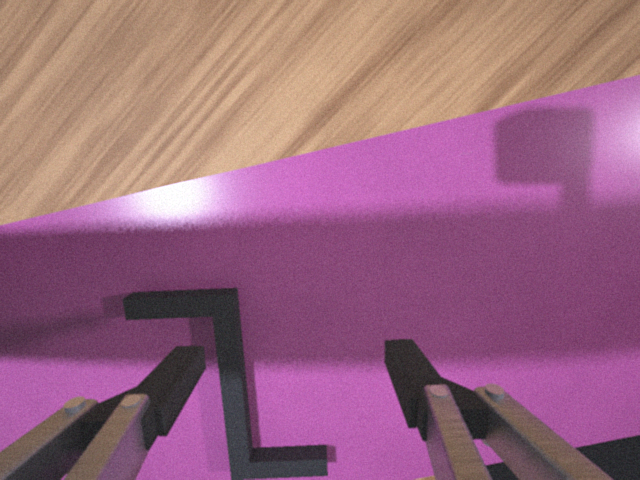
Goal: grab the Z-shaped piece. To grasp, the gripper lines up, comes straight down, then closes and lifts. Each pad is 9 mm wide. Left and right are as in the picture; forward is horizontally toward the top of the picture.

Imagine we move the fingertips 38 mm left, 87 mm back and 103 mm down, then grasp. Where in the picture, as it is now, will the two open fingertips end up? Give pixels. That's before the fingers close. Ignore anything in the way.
[209, 386] and [299, 383]

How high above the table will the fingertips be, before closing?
5 mm

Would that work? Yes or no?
Yes

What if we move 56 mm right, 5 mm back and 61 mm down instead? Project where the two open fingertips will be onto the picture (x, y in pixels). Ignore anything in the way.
[341, 303] and [458, 300]

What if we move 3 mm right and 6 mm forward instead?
[212, 341] and [393, 336]
